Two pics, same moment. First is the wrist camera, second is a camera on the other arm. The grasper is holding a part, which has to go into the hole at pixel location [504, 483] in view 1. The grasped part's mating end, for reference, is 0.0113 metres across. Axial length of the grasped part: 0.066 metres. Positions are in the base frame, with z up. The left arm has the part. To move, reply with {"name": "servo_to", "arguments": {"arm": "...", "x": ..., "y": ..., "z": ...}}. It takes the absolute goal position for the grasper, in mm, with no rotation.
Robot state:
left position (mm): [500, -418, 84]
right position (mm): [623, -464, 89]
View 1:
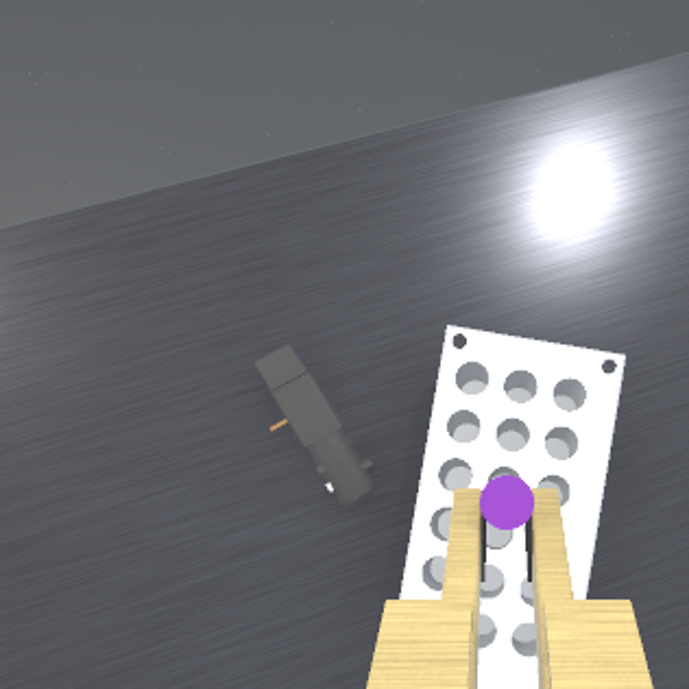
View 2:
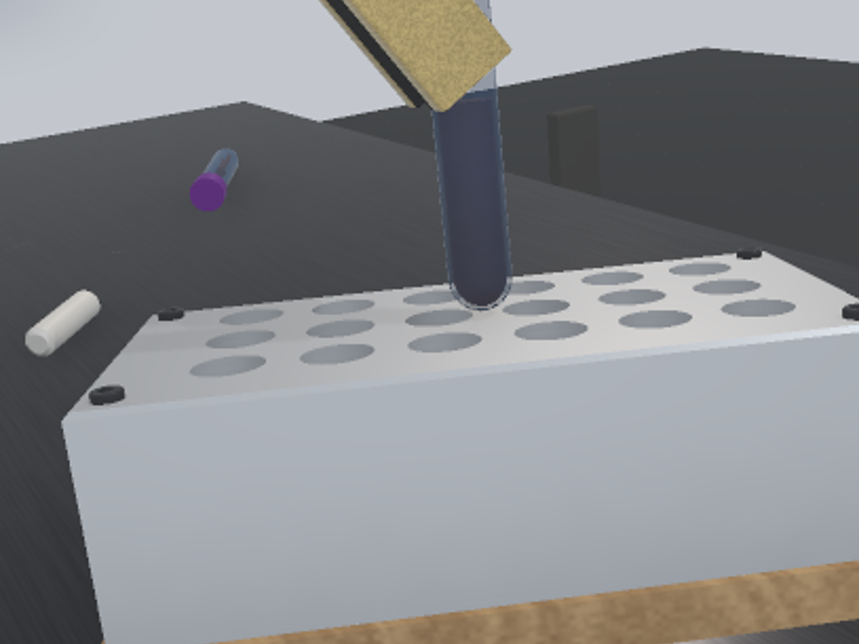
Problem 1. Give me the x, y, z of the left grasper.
[500, -418, 84]
